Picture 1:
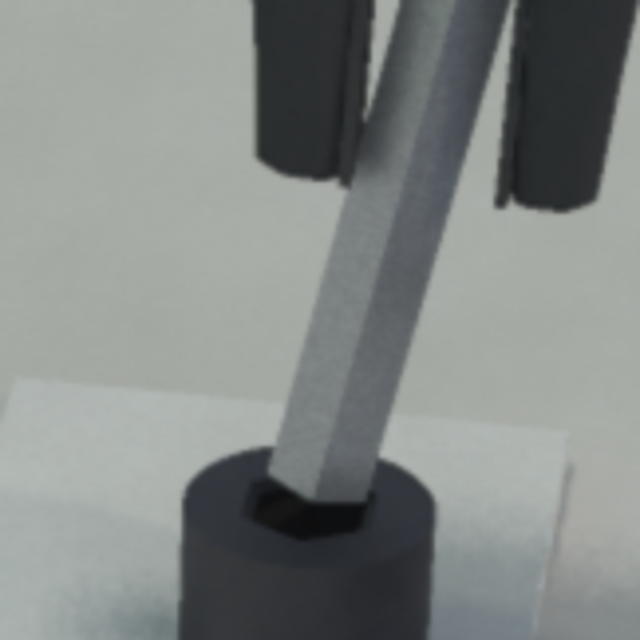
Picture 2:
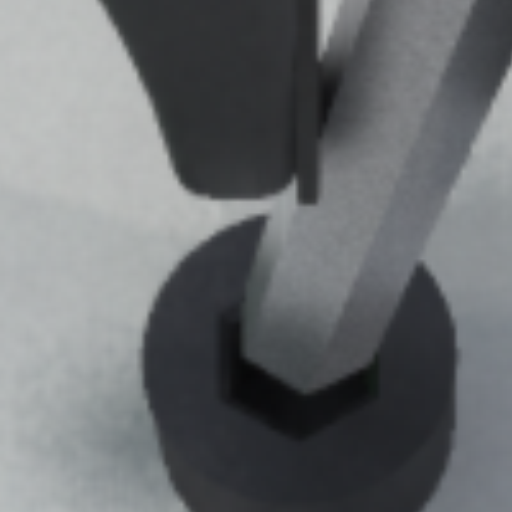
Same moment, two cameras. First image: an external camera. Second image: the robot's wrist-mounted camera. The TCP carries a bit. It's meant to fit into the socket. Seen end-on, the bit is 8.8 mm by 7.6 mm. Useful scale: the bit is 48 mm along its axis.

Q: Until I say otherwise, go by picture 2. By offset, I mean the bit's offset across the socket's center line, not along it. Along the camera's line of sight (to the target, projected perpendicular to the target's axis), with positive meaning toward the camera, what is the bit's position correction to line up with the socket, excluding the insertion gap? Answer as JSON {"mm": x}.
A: {"mm": 0.8}
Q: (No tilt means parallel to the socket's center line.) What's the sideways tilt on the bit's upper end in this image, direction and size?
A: Right, 11.6°
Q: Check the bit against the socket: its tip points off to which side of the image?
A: Left
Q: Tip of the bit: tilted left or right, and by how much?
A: Left by 11.6°
